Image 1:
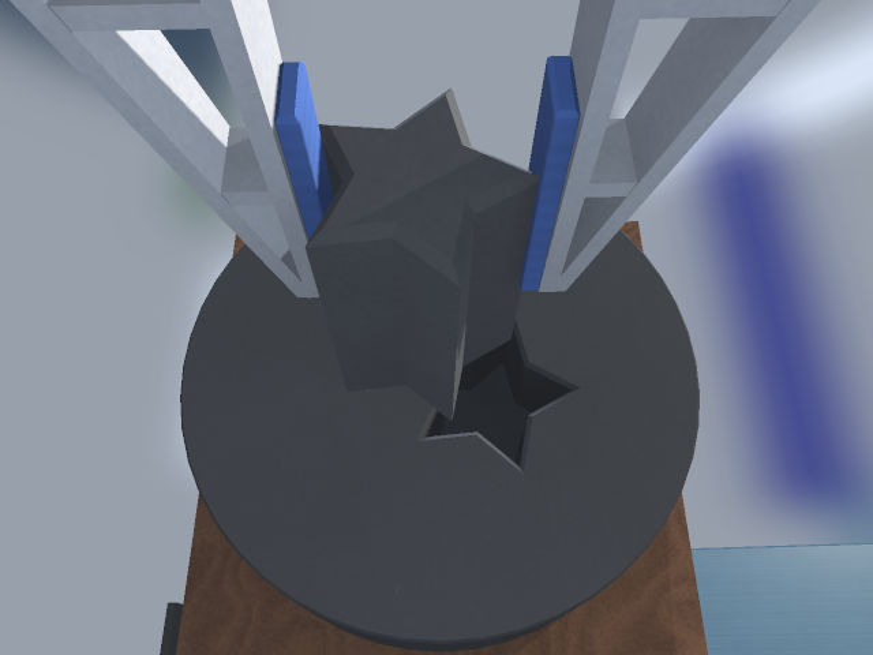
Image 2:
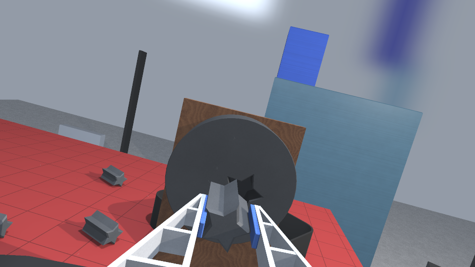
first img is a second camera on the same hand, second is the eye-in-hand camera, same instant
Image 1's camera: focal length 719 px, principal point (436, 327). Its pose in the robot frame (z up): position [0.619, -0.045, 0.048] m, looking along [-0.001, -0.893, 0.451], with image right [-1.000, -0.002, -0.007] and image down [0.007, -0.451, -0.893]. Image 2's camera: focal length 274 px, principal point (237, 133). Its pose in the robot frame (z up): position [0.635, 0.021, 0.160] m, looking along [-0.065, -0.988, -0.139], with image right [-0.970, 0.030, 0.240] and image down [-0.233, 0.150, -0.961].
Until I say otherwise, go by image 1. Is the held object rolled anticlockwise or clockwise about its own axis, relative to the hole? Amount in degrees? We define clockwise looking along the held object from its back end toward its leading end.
1° anticlockwise
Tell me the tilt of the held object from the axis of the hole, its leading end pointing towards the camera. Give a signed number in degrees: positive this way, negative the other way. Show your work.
Leading end at (421, 344)
30 mm back along its center line: (417, 235)
If it were straight, that would be at (416, 235)
The difference has a component of 0.1 px further from the camera
At about 7.12 px/mm, that's 0.1 / 7.12 = 0.0 mm
Its back end leans asin(0.0 / 30) = 0° that way
Answer: 0
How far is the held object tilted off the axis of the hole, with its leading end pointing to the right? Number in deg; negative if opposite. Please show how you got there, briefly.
Leading end at (421, 344)
30 mm back along its center line: (417, 235)
If it were straight, that would be at (416, 235)
The difference has a component of 1.1 px to the right
At about 8.49 px/mm, that's 1.1 / 8.49 = 0.1 mm
Its back end leans asin(0.1 / 30) = 0° that way
Answer: 0
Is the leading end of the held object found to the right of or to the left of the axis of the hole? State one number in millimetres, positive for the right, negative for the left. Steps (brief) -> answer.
Leading end at (421, 344), hole at (490, 388)
Gap along the axis ≈ 16.0 mm
Pushed straight in, it lands at (423, 384)
Its miss has a component of 66.9 px to the left
Scale that way ≈ 5.74 px/mm
Offset = 66.9 / 5.74 = 11.7 mm
Answer: -11.7
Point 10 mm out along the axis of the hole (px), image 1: (494, 365)
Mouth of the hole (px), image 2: (241, 192)
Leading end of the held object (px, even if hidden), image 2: (225, 196)
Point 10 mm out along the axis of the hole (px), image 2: (242, 198)
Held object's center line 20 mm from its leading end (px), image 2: (225, 209)
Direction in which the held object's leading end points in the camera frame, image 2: [-0.03, -0.15, 0.99]
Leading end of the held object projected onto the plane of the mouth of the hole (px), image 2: (225, 187)
